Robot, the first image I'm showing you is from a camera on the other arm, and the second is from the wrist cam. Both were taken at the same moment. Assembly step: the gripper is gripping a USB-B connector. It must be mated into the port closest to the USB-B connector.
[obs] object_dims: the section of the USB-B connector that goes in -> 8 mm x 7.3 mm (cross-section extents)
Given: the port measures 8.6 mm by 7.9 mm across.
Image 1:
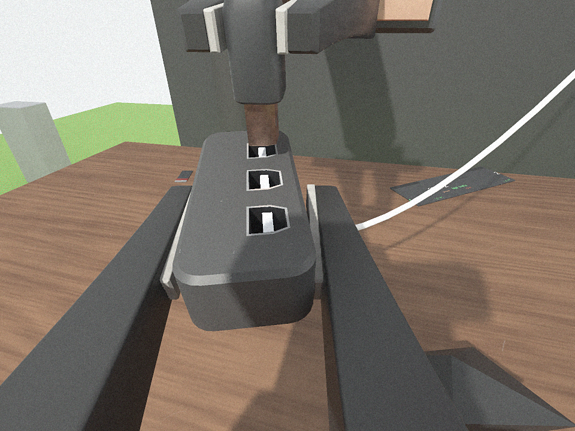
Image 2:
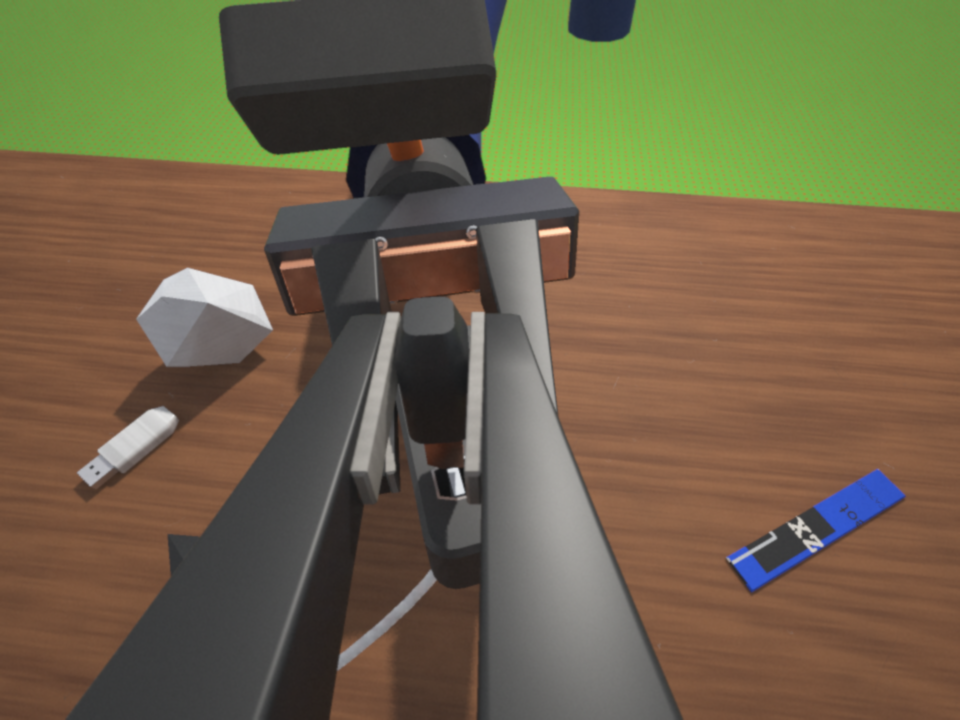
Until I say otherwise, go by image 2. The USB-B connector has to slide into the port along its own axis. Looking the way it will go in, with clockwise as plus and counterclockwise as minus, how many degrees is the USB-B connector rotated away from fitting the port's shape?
+11°

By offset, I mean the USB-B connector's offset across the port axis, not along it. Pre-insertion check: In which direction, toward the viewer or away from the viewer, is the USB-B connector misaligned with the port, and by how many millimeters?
Away from the viewer, 3.4 mm

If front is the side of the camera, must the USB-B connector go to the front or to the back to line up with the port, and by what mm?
To the front, 3.4 mm.

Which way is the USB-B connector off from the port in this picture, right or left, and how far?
Left, 1.3 mm
